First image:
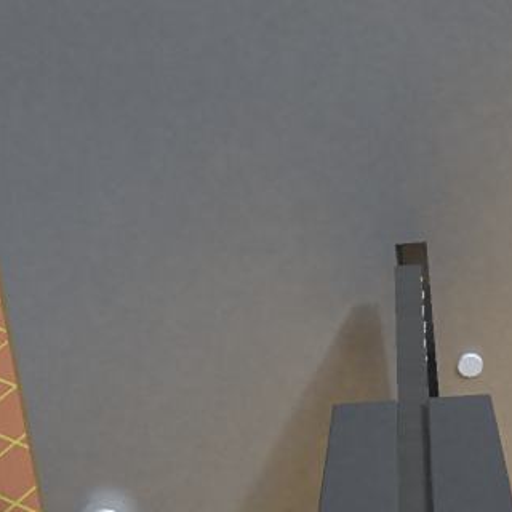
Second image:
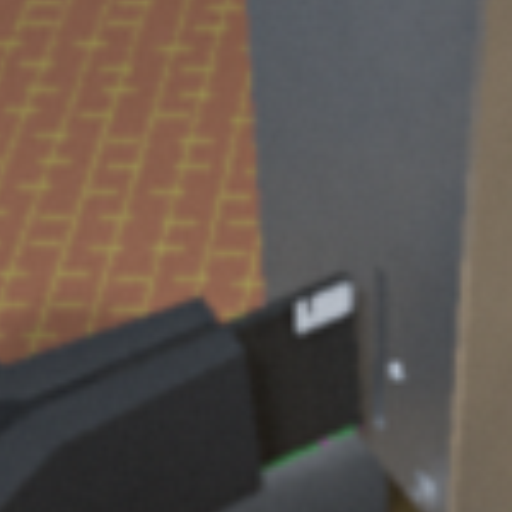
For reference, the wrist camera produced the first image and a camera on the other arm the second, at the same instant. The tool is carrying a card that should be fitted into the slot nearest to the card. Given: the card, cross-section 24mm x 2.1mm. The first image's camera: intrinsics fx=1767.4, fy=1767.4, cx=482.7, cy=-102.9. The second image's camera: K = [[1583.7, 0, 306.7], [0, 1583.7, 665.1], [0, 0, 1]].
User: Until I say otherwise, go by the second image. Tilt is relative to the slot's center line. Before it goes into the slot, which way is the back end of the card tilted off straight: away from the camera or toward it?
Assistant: The back end is tilted 2° away from the camera.
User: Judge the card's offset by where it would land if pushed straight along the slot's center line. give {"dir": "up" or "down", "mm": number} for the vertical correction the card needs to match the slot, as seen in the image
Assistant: {"dir": "down", "mm": 1}
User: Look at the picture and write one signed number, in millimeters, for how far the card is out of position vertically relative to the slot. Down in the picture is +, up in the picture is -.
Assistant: -1 mm
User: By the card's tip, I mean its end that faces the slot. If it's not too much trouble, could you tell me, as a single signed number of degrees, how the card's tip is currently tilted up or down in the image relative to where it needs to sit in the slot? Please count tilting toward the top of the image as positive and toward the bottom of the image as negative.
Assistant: +3°
